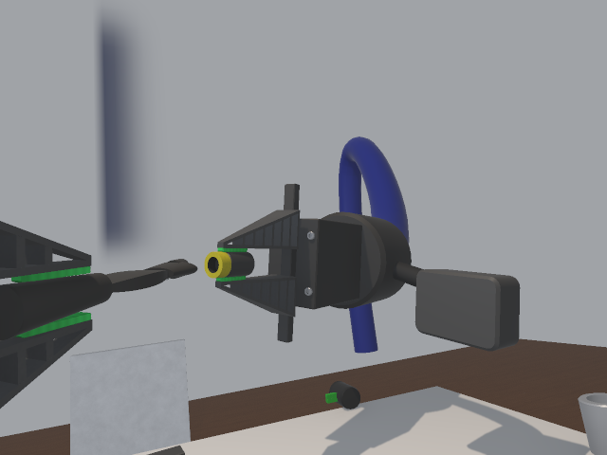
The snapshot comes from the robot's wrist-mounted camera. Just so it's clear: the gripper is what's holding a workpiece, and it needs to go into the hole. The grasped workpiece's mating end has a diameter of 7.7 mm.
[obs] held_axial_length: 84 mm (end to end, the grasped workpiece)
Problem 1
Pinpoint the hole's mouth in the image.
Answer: [213, 264]
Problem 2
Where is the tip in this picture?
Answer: [181, 267]
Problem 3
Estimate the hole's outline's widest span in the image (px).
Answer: 16
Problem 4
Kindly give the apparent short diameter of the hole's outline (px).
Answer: 11
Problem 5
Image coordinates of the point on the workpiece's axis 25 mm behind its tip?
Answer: [150, 275]
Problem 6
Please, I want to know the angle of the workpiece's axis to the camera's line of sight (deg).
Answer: 27
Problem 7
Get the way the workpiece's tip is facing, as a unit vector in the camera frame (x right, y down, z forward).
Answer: [0.14, 0.00, 0.99]
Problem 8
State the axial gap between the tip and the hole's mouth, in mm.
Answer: 22
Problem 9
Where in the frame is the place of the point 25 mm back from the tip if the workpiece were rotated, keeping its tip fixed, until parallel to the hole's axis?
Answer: [127, 269]
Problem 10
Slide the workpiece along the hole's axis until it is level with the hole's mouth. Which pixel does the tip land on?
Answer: [219, 265]
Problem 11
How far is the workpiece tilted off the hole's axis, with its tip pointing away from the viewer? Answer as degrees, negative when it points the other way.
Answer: 26
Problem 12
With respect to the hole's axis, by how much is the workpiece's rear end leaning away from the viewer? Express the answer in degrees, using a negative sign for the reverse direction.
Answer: -26
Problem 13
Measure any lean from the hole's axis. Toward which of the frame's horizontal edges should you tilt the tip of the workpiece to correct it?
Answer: Toward the bottom edge
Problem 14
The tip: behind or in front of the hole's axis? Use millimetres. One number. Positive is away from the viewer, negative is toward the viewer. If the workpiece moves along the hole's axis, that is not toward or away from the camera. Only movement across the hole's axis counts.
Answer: -5
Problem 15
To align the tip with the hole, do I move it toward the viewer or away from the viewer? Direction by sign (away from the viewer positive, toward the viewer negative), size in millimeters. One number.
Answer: 5
